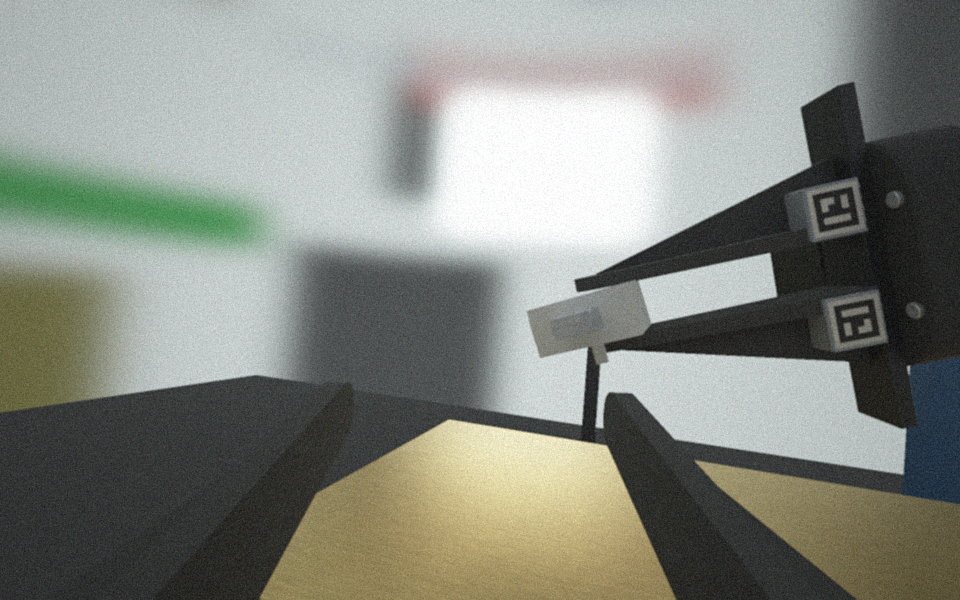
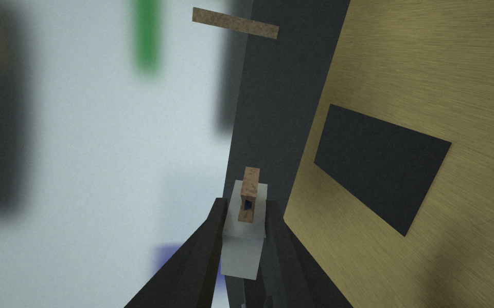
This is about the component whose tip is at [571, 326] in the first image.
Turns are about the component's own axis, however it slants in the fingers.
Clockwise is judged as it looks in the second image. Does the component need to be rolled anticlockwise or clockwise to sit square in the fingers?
Anticlockwise

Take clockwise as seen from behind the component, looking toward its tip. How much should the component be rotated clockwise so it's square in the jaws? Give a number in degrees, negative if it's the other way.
-5.5
